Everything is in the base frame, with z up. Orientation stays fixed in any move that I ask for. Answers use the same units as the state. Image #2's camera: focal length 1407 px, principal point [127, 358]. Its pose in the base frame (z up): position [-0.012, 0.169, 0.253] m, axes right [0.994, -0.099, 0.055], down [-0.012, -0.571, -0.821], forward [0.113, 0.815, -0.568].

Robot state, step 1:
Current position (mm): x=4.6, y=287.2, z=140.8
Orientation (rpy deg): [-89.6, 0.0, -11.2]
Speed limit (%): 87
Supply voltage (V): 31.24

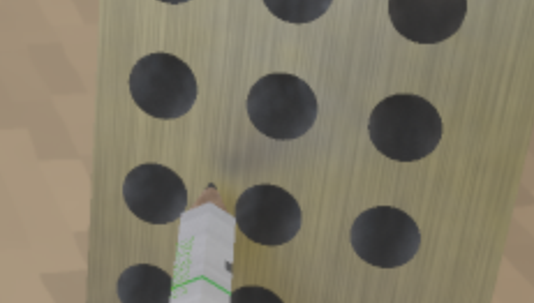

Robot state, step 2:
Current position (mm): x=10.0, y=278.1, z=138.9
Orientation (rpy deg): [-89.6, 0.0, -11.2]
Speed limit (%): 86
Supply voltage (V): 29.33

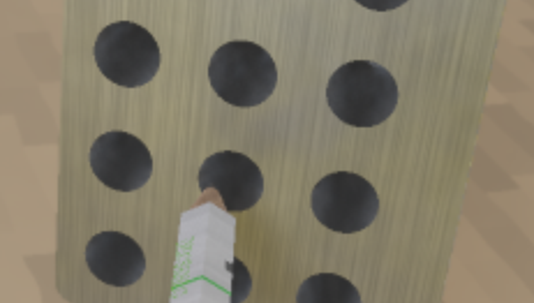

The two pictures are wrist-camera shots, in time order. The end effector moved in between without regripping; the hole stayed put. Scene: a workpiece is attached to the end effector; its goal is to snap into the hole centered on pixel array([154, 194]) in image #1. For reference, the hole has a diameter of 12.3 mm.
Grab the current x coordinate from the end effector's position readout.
10.0
